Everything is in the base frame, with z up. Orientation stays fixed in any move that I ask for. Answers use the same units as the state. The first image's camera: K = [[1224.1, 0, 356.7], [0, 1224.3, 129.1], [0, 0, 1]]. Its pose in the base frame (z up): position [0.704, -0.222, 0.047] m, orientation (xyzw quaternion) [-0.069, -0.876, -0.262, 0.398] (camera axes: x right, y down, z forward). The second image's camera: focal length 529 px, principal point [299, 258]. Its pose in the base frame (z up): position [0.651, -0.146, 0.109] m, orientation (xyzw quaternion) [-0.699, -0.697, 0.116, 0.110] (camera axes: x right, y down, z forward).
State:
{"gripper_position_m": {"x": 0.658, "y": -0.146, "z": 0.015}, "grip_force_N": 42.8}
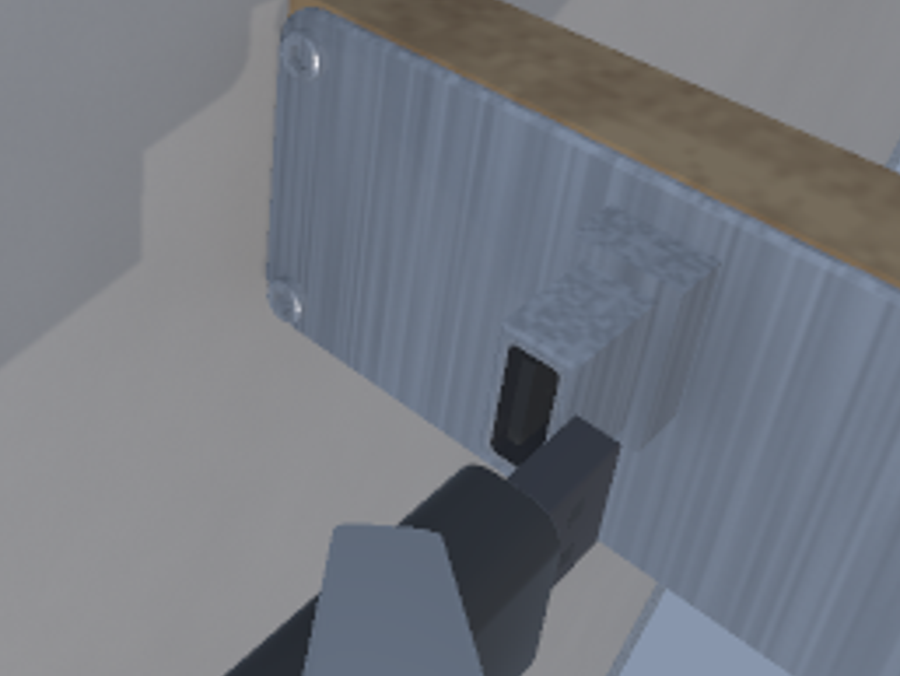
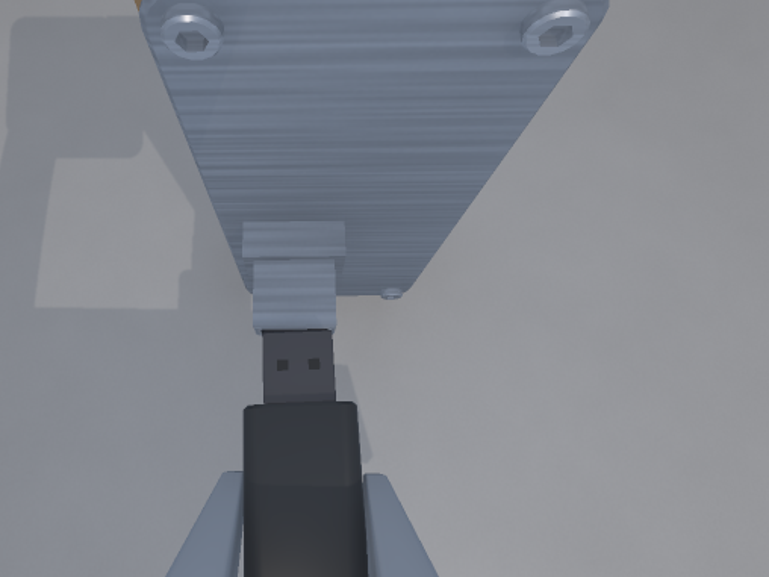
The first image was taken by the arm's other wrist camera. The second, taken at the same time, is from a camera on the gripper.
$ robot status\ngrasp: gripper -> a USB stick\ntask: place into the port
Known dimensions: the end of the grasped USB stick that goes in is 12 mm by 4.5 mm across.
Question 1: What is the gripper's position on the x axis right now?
0.658

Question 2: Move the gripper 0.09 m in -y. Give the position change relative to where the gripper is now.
{"x": 0.000, "y": -0.090, "z": 0.000}
